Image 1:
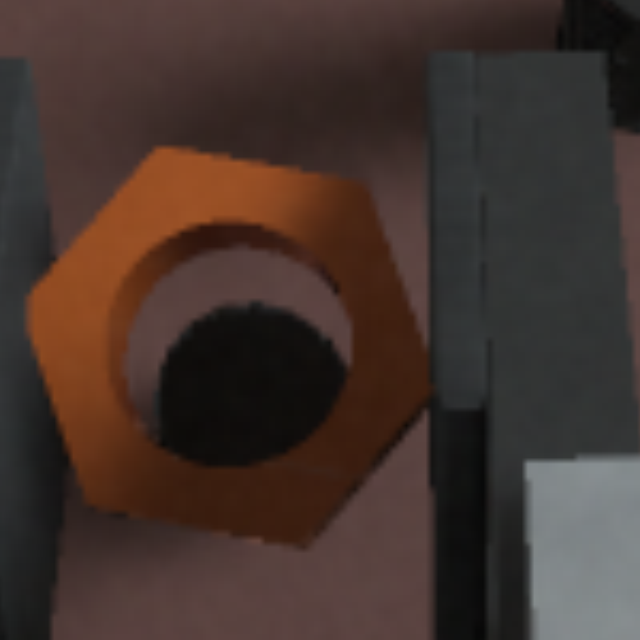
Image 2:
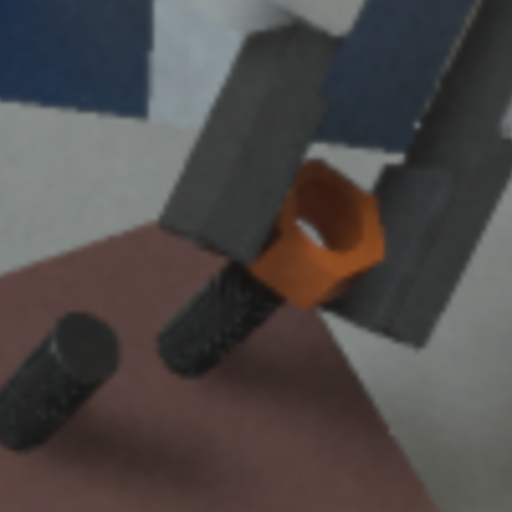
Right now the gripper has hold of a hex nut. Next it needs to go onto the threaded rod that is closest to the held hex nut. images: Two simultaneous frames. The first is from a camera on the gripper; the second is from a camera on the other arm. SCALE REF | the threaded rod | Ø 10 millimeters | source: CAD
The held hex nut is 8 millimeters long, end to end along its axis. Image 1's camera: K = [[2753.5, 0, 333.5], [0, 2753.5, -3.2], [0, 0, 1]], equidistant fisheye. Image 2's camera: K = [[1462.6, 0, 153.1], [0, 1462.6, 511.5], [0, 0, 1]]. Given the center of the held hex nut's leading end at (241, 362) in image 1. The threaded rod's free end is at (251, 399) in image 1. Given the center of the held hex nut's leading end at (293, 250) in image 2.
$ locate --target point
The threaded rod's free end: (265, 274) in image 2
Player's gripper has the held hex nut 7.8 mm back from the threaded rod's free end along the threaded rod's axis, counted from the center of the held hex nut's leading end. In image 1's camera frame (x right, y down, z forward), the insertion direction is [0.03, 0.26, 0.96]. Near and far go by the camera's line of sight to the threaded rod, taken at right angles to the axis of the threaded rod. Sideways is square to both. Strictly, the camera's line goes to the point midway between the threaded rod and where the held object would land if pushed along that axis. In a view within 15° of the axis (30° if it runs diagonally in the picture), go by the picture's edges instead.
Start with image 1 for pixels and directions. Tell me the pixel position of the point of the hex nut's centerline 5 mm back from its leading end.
(233, 351)
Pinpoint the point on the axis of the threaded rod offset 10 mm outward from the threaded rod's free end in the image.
(237, 373)
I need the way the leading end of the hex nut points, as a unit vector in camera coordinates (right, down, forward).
[0.03, 0.22, 0.97]
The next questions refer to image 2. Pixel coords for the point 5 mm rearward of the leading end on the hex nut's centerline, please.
(314, 230)
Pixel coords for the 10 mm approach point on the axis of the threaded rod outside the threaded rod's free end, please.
(303, 237)
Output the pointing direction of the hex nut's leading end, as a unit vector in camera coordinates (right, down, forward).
[-0.45, 0.37, 0.81]
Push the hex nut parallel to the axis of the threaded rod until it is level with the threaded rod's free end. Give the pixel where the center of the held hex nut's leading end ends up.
(264, 278)
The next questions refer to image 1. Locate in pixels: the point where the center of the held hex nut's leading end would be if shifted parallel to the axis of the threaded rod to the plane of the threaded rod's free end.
(251, 383)
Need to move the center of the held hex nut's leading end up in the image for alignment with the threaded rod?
no
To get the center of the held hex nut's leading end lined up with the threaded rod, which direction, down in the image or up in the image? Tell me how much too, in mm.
1 mm down
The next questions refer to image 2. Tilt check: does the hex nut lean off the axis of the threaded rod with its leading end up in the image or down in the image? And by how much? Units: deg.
1° down
